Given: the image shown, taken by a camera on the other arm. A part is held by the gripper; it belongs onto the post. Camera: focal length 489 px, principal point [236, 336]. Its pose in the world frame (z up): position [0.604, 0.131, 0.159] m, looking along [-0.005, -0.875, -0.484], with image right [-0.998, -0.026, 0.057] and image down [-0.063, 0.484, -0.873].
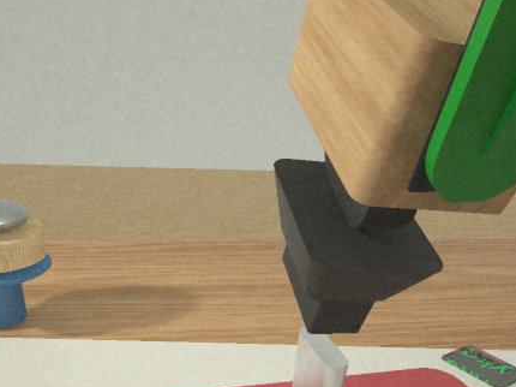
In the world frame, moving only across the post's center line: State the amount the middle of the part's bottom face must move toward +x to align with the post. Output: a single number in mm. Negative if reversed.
-2.6
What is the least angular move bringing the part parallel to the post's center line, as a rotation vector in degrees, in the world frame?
[19, 8, 0]
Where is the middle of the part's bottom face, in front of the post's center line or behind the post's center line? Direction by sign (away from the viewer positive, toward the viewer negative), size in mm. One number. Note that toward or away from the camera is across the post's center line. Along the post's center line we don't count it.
4.7
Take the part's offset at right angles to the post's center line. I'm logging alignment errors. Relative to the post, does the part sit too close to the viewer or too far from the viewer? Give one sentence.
It sits too far from the viewer.
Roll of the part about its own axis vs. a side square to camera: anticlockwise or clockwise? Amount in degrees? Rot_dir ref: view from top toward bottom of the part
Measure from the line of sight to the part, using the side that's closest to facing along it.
31.4 degrees anticlockwise
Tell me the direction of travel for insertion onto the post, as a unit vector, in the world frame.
[0.00, 0.00, -1.00]
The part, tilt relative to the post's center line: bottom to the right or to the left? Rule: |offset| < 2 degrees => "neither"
left
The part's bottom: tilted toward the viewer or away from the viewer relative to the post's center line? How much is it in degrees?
17.2 degrees away
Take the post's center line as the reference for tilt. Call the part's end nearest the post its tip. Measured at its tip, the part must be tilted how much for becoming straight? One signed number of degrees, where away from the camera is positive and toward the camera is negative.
-17.2°
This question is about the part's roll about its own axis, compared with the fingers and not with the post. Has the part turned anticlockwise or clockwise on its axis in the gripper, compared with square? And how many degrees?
0.0 degrees
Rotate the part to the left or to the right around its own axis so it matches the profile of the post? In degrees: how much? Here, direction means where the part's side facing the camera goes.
2.5 degrees right
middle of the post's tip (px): [322, 345]
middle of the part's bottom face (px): [317, 293]
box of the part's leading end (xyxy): [280, 256, 358, 334]
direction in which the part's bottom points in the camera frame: [-0.18, 0.65, 0.73]
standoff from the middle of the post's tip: 13.0 mm
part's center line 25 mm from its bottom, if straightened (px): [331, 200]
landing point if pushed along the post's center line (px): [311, 335]
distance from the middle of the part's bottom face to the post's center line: 5.9 mm
